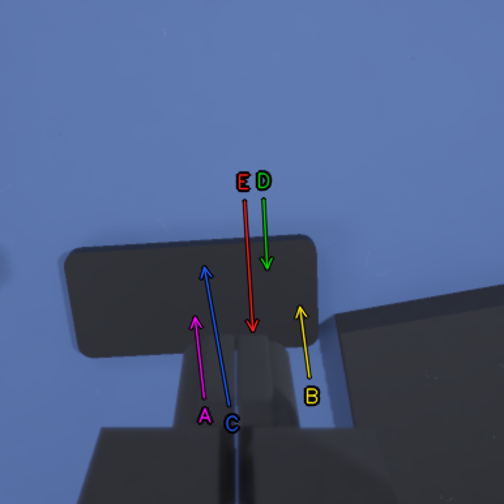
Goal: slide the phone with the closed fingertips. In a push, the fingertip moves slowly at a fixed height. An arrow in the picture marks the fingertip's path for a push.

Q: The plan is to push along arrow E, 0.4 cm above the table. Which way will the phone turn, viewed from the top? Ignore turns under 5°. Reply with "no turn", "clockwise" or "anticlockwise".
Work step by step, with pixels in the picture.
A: The push goes from [244, 200] to [252, 330].
In the picture, it goes mostly down.
The center of mass is at [193, 297].
The push's line passes right of the center of mass.
Pushing down, right of the center of mass, turns it clockwise.
Answer: clockwise
